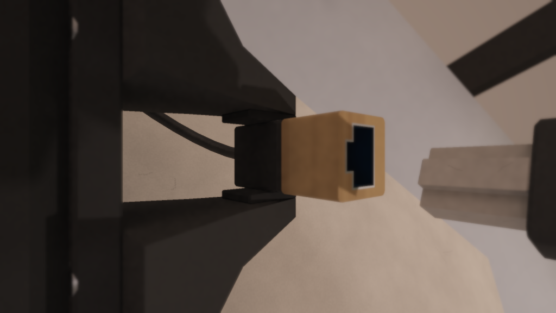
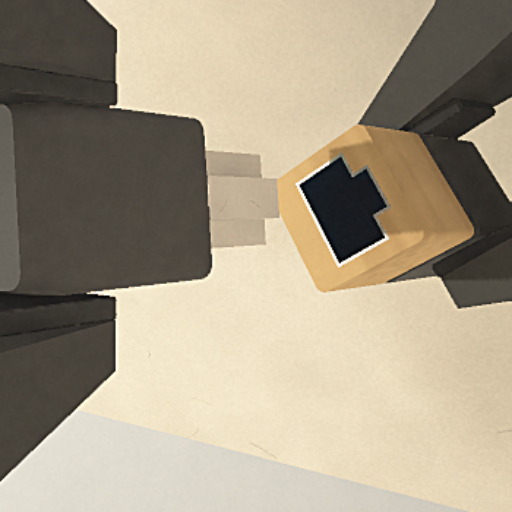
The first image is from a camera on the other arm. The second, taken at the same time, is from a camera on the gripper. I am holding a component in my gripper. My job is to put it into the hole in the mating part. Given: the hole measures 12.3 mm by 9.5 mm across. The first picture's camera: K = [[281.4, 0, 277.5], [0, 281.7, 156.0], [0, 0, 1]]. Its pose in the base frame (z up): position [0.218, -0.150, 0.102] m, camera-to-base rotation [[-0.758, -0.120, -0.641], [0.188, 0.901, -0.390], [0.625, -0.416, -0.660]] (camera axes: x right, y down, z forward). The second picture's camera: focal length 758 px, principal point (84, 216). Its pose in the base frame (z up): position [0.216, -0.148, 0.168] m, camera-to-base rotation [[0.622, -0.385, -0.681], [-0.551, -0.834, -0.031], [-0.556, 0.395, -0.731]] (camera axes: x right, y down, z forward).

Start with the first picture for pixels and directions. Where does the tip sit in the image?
(431, 183)
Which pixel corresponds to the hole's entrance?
(363, 156)
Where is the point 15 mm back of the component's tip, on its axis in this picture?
(537, 188)
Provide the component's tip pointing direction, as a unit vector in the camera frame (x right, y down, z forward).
[-0.63, 0.02, 0.78]
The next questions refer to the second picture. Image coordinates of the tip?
(242, 201)
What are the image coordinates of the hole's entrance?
(340, 210)
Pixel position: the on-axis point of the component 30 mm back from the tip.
(79, 201)
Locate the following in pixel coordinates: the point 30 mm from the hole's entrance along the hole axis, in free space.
(197, 210)
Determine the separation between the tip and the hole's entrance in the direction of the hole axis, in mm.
11 mm
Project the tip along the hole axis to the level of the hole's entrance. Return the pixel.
(286, 202)
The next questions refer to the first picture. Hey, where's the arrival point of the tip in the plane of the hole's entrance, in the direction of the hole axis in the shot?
(380, 179)
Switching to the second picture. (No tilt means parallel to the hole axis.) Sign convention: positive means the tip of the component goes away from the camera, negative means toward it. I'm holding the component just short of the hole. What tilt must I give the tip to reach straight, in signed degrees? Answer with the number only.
-2
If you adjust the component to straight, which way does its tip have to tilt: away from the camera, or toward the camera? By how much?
Toward the camera, 2 degrees
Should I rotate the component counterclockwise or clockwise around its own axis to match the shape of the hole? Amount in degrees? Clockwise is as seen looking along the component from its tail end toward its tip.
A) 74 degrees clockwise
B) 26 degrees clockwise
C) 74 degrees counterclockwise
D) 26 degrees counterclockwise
D
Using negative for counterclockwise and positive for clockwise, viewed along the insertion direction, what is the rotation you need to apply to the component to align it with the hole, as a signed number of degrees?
-26°
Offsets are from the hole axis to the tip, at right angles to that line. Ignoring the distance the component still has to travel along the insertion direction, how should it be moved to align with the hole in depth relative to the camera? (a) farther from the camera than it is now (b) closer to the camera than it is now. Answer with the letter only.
b
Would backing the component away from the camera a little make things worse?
Yes
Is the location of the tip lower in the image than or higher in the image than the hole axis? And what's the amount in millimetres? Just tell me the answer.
Higher, 1 mm
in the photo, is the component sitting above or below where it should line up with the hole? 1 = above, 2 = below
1
